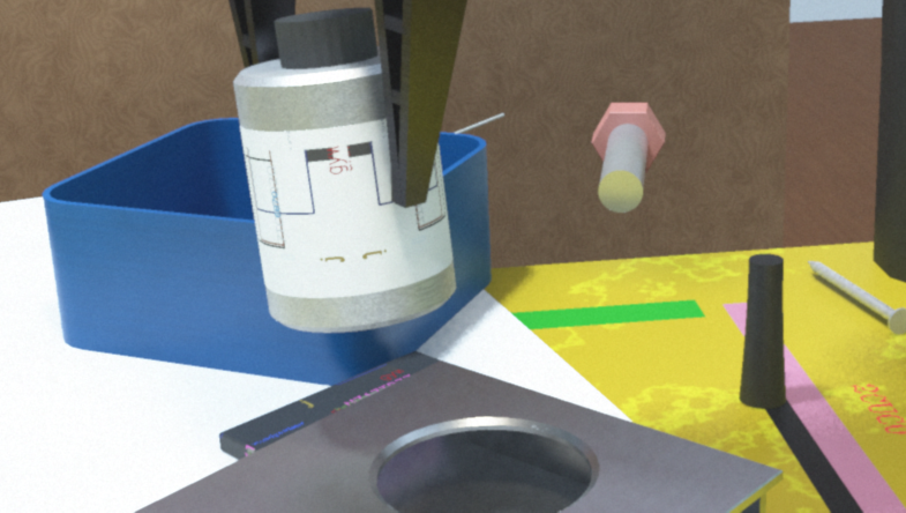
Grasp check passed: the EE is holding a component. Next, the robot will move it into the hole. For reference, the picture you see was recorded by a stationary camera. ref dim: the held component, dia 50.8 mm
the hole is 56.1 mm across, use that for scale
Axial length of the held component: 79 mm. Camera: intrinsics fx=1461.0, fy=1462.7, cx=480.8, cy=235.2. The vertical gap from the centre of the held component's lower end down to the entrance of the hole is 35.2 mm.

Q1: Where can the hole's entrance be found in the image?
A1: (483, 468)

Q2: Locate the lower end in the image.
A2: (364, 304)

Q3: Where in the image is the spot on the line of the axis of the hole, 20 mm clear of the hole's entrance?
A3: (480, 398)

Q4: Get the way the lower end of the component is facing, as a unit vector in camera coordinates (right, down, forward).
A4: [0.11, 0.96, 0.25]

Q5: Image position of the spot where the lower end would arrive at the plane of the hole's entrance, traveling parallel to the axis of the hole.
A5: (372, 421)

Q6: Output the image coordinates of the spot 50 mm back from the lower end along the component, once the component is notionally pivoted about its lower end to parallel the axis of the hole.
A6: (351, 125)

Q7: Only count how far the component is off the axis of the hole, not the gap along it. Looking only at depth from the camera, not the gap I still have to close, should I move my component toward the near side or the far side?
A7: Toward the near side.

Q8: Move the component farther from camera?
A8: No

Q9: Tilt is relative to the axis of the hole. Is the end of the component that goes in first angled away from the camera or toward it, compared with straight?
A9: toward

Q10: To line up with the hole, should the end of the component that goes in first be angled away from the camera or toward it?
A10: away

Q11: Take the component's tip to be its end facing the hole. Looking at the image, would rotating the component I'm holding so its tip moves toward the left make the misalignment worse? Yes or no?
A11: No

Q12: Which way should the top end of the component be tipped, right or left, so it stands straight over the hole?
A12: It should be tipped right.
